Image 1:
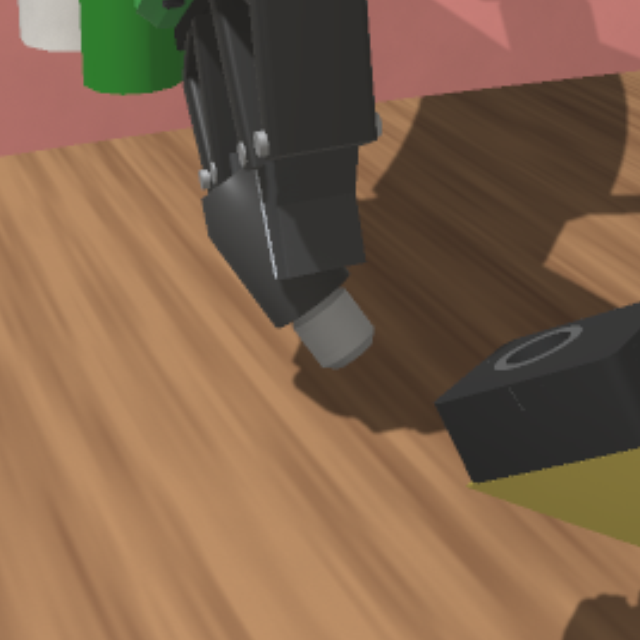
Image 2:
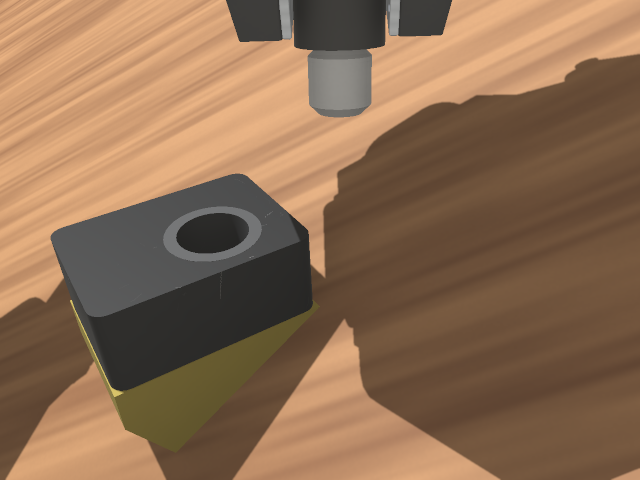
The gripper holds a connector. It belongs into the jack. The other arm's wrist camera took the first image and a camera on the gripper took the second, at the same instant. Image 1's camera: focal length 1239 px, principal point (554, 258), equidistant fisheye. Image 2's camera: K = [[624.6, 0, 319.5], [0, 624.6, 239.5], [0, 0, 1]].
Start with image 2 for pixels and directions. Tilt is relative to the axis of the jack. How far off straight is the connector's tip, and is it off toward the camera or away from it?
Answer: 11.1°, toward the camera
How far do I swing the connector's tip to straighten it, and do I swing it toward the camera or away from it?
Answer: 11.1°, away from the camera
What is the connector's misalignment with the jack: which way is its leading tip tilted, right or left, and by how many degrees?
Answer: Left, 2.0 degrees
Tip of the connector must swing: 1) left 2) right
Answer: 2
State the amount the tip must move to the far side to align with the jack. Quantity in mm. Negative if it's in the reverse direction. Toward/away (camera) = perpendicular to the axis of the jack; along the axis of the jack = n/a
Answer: -24.7
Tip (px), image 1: (353, 354)
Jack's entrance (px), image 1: (538, 348)
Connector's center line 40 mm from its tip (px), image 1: (236, 196)
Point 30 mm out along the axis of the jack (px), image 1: (474, 208)
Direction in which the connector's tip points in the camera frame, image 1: [0.56, 0.80, 0.22]
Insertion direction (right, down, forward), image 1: [0.41, 0.90, 0.15]
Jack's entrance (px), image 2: (212, 232)
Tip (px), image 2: (340, 112)
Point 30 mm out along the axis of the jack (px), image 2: (187, 81)
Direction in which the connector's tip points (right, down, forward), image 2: [0.02, 0.92, 0.40]
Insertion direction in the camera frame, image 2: [0.04, 0.82, 0.57]
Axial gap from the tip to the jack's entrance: 11.9 mm
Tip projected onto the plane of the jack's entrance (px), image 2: (341, 161)
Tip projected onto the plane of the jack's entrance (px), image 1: (378, 406)
